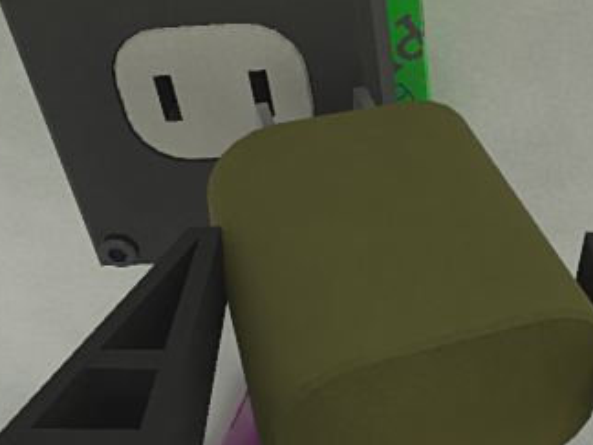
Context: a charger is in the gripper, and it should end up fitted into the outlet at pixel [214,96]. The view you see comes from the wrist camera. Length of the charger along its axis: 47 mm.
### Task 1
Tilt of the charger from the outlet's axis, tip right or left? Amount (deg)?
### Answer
Left, 21°
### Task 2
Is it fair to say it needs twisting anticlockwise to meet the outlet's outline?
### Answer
Yes
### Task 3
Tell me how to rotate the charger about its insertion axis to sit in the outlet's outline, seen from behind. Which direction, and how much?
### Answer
Counterclockwise, 7 degrees
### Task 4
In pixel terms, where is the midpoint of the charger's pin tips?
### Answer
[310, 114]
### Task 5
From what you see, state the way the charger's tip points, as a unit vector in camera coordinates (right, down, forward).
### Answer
[-0.31, -0.55, 0.78]
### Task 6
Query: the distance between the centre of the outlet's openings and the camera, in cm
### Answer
11.4 cm
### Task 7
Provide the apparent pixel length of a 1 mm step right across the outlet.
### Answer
7.7
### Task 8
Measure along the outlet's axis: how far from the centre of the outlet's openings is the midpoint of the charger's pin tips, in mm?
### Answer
3 mm
